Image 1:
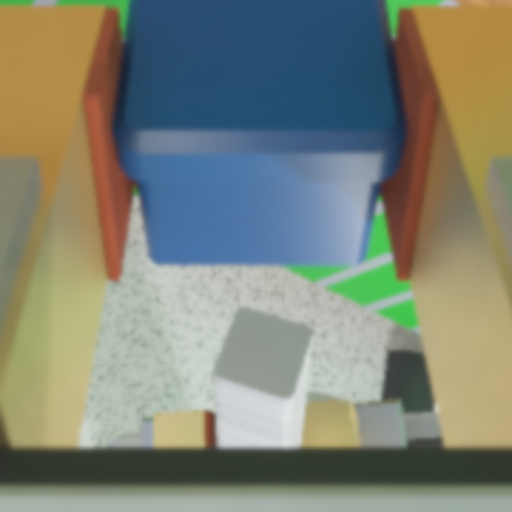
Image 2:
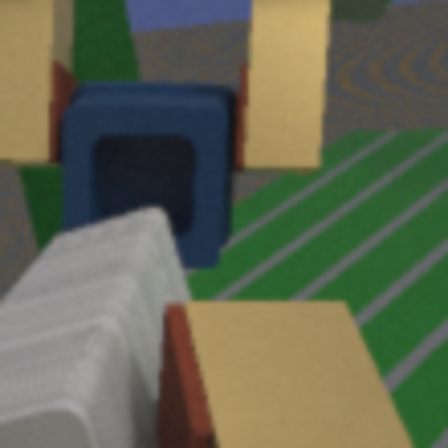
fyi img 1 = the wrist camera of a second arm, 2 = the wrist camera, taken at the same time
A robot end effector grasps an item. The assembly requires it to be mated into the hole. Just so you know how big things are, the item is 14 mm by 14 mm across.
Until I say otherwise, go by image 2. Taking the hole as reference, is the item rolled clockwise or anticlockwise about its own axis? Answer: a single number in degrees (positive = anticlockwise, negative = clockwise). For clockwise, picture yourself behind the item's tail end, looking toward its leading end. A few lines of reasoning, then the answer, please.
Across its leading end, its midline runs from [65, 294] to [179, 261]
Matched to the hole, that would run from [62, 275] to [182, 280]
So it's rolled about 19° anticlockwise
Answer: 19

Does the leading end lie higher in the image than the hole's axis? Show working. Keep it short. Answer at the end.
Leading end at [122, 278], hole at [142, 187]
Gap along the axis ≈ 50.8 mm
Pushed straight in, it lands at [153, 196]
Its miss has a component of 8.3 px toward the bottom of the picture
Scale that way ≈ 6.34 px/mm
Offset = 8.3 / 6.34 = 1.3 mm
Answer: no

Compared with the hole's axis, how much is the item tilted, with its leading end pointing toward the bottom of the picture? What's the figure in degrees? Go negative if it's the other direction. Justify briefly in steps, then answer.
Leading end at [122, 278]
50 mm back along its center line: [60, 413]
If it were straight, that would be at [59, 439]
The difference has a component of 25.9 px toward the top of the picture
At about 11.94 px/mm, that's 25.9 / 11.94 = 2.2 mm
Its tail end leans asin(2.2 / 50) = 3° that way, so its leading end points toward the bottom of the picture
Answer: 3

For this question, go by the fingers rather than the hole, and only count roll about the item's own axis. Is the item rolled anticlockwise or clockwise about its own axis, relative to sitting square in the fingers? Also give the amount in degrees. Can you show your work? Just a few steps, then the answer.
Across its leading end, its midline runs from [65, 294] to [179, 261]
Square in the fingers, that would run from [62, 276] to [182, 280]
So it's rolled about 18° anticlockwise
Answer: 18° anticlockwise

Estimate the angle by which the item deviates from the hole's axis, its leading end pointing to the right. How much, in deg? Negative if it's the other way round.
0

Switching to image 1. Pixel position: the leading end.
[264, 351]

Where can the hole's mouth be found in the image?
[256, 176]

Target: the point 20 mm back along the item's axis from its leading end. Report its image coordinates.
[262, 403]

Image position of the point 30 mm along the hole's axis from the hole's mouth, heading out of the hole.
[254, 296]

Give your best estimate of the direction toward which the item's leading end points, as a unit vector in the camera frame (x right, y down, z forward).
[0.00, -0.72, -0.70]

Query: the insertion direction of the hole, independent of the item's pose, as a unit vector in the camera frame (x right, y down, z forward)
[0.00, -0.68, -0.73]

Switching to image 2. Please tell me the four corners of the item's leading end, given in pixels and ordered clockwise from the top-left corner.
[47, 238], [162, 203], [197, 318], [83, 349]

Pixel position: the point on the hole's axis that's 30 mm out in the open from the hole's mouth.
[123, 228]

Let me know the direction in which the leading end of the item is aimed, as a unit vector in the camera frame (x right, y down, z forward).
[0.17, -0.27, 0.95]

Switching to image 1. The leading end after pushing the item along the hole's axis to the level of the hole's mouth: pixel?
[270, 167]

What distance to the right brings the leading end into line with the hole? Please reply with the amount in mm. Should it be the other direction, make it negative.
-1.8

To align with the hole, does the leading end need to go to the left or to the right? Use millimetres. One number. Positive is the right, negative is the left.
-1.8

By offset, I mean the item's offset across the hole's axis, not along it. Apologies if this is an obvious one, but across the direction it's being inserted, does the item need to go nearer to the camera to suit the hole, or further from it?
nearer

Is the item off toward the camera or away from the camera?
away from the camera
